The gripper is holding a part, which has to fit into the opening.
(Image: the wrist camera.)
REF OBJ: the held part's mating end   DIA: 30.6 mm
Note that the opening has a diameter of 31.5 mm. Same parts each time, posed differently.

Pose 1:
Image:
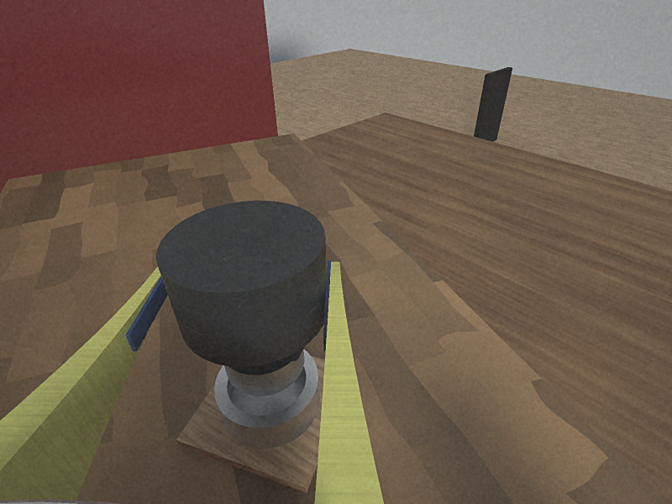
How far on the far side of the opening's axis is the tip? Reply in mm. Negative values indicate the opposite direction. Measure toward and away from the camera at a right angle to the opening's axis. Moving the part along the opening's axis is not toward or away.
2.1
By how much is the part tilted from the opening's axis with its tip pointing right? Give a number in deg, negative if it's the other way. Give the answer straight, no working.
0
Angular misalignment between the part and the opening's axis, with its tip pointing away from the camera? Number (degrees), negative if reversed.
-1

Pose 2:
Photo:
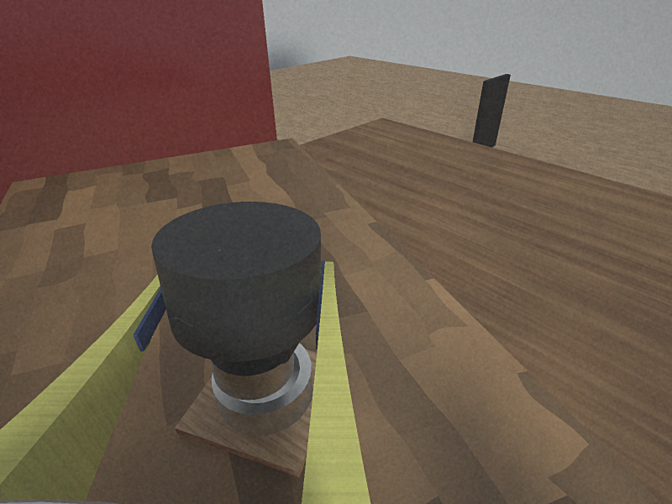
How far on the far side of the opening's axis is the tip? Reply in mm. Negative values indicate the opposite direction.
-7.2
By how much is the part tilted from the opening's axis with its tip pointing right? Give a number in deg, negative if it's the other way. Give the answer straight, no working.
-4
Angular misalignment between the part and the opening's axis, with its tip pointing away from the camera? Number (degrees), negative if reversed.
-4
